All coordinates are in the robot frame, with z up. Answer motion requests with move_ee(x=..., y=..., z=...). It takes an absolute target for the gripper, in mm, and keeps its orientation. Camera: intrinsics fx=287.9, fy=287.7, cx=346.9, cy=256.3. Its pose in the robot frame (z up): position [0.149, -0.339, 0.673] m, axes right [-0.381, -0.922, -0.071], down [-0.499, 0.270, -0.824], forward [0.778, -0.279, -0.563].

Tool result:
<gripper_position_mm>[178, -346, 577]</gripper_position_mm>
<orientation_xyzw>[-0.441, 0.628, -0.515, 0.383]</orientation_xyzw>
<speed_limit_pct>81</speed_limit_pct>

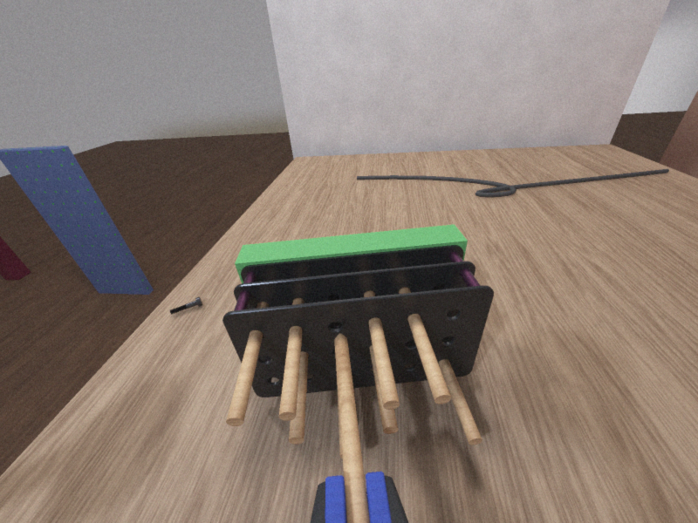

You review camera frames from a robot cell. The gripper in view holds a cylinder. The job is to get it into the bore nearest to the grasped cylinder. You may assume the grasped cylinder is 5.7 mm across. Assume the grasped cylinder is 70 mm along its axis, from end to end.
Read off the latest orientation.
[-0.441, 0.628, -0.515, 0.383]
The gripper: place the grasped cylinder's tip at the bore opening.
move_ee(x=180, y=-345, z=581)
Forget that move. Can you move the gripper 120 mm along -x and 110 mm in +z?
move_ee(x=58, y=-346, z=687)
